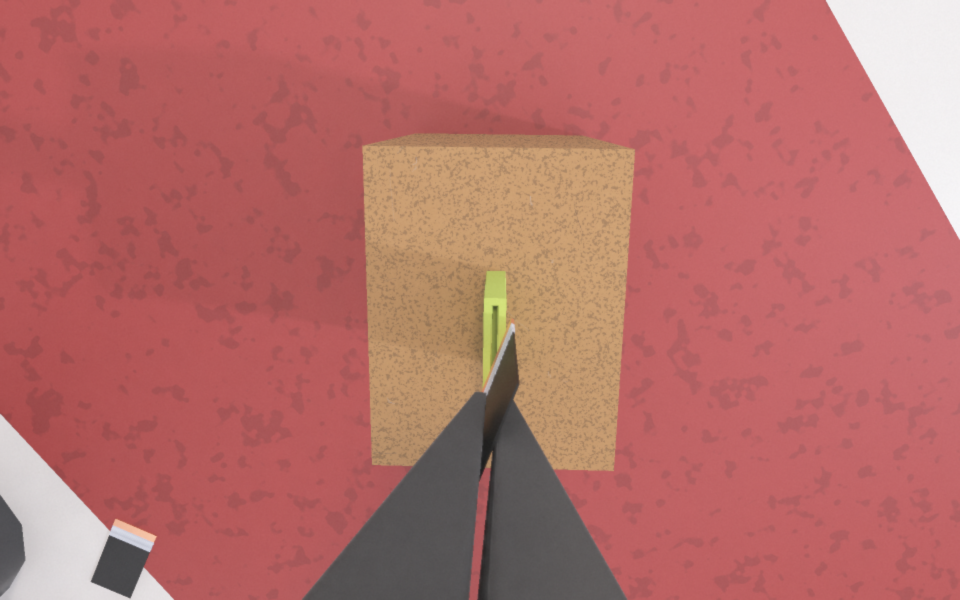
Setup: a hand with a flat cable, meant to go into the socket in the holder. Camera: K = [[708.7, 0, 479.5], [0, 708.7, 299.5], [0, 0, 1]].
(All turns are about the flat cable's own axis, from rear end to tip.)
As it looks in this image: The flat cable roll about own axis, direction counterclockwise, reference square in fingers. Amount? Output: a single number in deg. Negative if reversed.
-13.5

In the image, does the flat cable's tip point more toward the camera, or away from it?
away

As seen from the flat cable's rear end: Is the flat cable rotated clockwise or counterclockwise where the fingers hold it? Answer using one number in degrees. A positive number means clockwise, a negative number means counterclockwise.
13.5

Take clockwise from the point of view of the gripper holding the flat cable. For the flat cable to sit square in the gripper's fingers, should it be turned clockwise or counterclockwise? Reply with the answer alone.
counterclockwise
